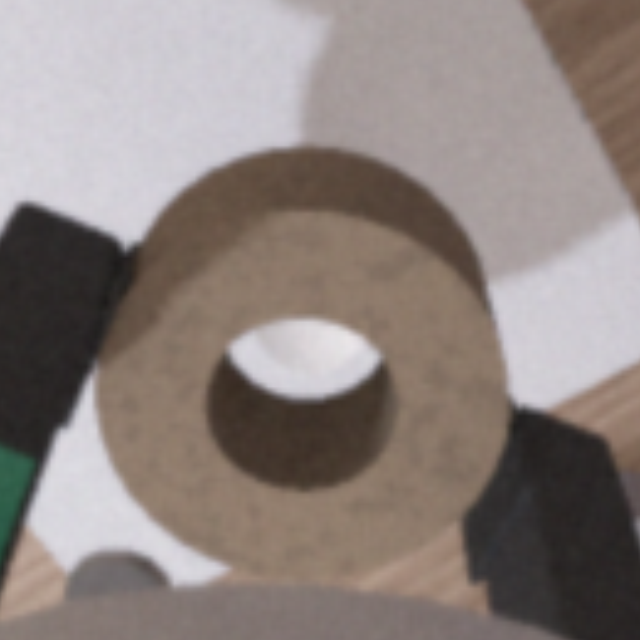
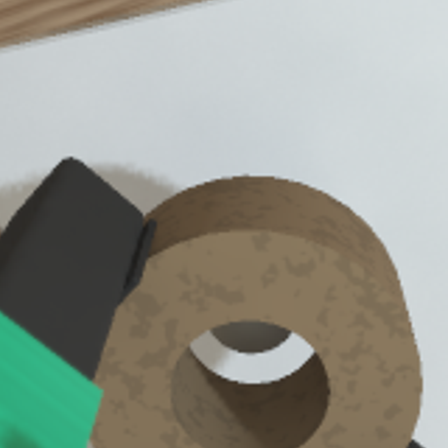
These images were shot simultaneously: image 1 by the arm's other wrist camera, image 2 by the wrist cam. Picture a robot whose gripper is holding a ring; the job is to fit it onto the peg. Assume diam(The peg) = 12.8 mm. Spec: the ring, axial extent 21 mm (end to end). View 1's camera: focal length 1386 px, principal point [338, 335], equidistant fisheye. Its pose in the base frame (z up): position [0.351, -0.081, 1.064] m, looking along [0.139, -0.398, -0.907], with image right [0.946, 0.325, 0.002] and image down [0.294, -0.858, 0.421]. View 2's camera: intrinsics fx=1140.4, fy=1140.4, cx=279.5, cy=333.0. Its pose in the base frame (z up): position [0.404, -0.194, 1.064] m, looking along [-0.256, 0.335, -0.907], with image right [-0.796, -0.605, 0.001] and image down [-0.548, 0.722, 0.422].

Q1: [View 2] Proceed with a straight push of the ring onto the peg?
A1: Yes. It's lined up and straight, so push it straight on.
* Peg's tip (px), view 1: [310, 321]
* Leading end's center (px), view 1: [306, 321]
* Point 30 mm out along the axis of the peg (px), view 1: [305, 454]
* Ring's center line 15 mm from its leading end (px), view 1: [303, 382]
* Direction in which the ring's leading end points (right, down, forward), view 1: [0.00, -0.42, 0.91]
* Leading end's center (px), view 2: [253, 321]
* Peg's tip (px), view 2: [251, 311]
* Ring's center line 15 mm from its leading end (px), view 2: [250, 371]
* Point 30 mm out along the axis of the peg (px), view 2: [245, 419]
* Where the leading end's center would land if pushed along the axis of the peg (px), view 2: [253, 316]
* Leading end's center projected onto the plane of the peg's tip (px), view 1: [306, 315]
